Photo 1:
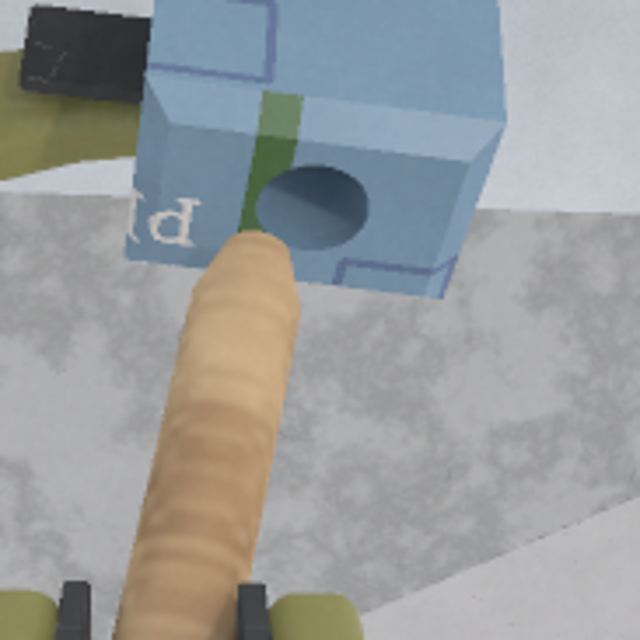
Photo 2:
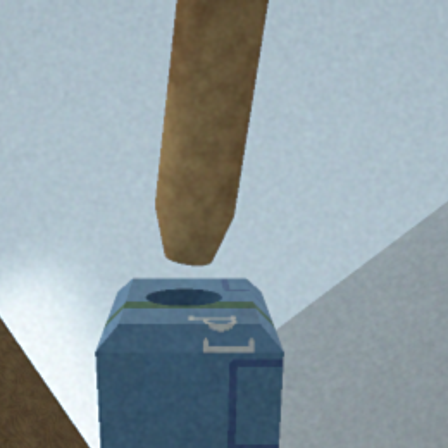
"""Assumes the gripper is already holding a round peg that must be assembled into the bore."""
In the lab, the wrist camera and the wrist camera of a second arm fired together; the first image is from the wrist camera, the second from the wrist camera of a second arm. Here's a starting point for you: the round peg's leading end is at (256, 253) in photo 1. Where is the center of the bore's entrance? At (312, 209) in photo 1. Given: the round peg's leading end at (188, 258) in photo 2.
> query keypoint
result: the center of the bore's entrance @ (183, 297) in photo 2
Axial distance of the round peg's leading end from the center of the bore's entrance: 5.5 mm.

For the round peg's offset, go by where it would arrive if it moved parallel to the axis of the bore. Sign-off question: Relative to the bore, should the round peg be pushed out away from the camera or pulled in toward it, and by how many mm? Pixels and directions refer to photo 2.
Out away from the camera, 4.5 mm
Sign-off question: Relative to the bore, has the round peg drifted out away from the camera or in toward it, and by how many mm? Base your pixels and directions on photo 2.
In toward the camera, 4.5 mm
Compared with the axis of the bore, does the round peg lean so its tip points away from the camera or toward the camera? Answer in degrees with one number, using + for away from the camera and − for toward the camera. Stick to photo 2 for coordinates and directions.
6.1
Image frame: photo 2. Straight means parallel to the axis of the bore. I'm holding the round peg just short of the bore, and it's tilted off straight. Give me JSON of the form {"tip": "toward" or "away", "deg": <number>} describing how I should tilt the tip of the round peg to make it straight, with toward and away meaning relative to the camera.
{"tip": "toward", "deg": 6.1}
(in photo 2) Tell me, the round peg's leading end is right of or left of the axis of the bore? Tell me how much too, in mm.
0.5 mm right
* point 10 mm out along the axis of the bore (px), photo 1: (310, 295)
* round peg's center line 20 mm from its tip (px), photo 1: (213, 456)
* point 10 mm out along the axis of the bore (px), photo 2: (183, 212)
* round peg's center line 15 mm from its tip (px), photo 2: (206, 117)
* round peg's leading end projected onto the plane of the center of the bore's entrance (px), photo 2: (188, 305)
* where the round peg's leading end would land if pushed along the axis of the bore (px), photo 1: (259, 207)
